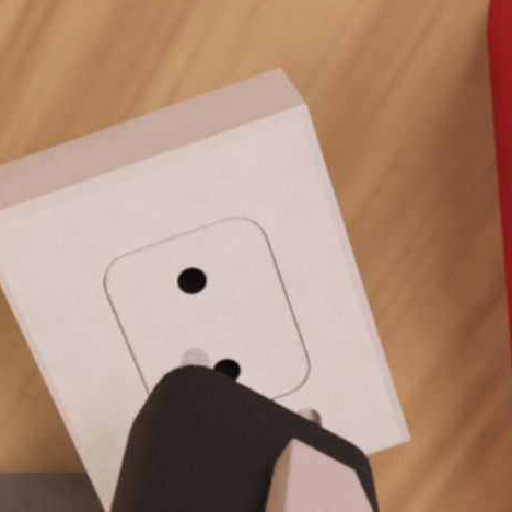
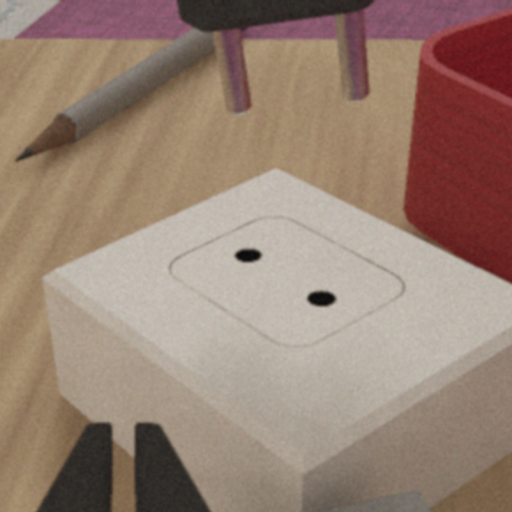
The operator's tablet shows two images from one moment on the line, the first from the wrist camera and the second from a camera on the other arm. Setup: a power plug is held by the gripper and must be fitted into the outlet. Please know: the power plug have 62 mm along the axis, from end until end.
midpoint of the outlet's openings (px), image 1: (209,327)
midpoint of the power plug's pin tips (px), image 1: (252,389)
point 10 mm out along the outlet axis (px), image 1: (214,354)
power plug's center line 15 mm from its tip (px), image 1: (251,443)
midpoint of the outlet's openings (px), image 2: (283,276)
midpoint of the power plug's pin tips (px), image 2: (296,103)
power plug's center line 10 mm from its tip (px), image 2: (289,44)
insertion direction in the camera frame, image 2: [0.08, 0.75, 0.66]
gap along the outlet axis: 29.8 mm
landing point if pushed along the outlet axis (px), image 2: (292,259)
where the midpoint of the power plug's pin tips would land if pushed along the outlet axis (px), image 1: (230,303)
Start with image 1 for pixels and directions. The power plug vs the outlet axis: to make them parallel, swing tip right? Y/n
no
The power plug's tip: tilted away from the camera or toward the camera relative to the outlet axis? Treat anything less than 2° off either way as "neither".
away
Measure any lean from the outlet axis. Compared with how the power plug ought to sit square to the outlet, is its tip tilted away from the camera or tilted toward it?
Away from the camera
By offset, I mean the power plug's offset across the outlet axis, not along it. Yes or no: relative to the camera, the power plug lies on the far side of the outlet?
No
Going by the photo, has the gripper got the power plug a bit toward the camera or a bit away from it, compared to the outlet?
A bit toward the camera, 3.7 mm.
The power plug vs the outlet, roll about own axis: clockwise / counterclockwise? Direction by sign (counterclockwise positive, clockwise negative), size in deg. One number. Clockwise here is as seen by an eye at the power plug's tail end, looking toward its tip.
+42
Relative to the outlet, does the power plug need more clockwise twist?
Yes.
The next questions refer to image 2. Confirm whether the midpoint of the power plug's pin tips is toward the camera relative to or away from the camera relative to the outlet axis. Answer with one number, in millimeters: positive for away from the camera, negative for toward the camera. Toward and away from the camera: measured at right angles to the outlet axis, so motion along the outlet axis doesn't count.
+5.6
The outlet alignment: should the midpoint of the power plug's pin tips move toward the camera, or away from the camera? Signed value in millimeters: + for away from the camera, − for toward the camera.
-5.6
